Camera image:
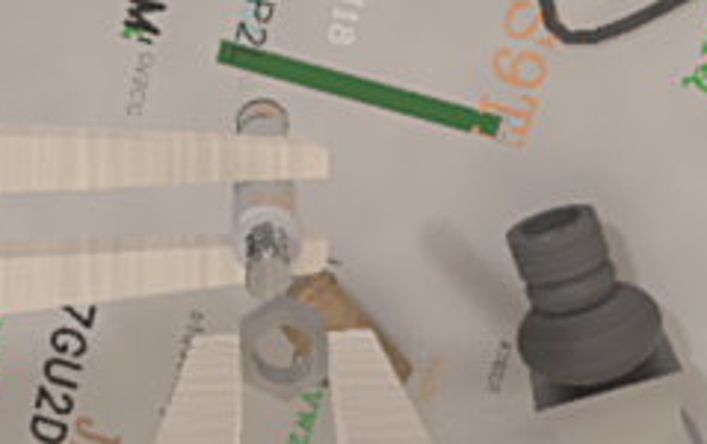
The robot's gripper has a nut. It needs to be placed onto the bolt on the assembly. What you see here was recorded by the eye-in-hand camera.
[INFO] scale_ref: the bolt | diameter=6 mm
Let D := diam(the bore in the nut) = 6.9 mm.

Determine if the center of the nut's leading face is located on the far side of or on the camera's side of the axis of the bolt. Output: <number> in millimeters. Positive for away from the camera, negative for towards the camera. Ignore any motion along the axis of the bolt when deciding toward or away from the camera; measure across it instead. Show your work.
Leading end at [283, 338], bolt at [268, 279]
Gap along the axis ≈ 13.5 mm
Pushed straight on, it lands at [280, 298]
Its miss has a component of 20.0 px away from the camera
Scale that way ≈ 7.66 px/mm
Offset = 20.0 / 7.66 = 2.6 mm
Final answer: 2.6
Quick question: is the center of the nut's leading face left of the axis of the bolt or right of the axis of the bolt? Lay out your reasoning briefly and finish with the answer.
Leading end at [283, 338], bolt at [268, 279]
Gap along the axis ≈ 13.5 mm
Pushed straight on, it lands at [280, 298]
Its miss has a component of 11.3 px right
Scale that way ≈ 7.98 px/mm
Offset = 11.3 / 7.98 = 1.4 mm
Final answer: right
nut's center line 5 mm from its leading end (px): [284, 355]
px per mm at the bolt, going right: 8.0
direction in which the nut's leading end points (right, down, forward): [-0.01, -0.16, 0.99]
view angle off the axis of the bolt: 19 deg
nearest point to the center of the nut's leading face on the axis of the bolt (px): [269, 317]
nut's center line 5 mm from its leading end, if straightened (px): [284, 355]
